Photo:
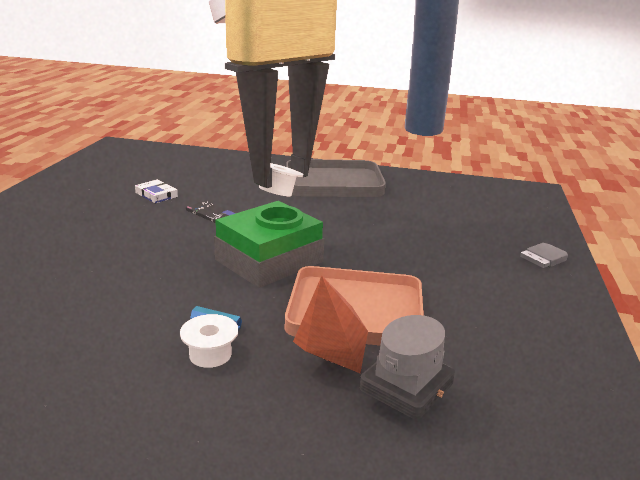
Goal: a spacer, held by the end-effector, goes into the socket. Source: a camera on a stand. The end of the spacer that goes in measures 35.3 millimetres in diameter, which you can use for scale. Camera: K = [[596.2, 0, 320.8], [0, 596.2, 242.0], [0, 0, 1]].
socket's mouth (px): (279, 214)
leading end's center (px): (275, 191)
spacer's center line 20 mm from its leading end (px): (280, 172)
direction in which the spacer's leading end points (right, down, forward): [-0.27, 0.94, 0.21]
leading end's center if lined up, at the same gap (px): (279, 190)
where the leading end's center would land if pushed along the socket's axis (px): (274, 215)
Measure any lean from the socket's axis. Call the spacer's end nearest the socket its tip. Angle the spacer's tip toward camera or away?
away
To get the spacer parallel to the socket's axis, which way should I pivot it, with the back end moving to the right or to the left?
left
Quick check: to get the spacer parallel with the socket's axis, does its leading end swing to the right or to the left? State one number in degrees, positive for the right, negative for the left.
14
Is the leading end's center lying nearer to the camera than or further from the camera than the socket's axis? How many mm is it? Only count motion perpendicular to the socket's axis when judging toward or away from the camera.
Hard to tell from this view: probably between 13.0 mm nearer and 1.0 mm nearer. I'd look again from closer, or from another side.
